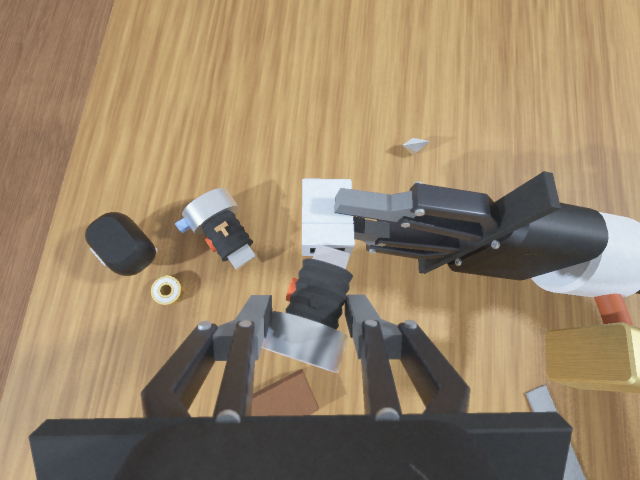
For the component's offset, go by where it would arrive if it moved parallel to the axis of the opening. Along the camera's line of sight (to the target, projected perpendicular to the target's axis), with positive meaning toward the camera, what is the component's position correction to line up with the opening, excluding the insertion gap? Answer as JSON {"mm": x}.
{"mm": -7}
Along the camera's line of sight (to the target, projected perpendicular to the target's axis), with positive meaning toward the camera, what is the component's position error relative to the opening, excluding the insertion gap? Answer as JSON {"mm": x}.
{"mm": 7}
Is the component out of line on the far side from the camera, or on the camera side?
On the camera side, 7 mm.
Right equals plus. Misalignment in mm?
3 mm
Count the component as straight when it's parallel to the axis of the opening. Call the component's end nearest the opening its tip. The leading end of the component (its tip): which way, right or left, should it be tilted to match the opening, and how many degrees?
Left, 17.9°
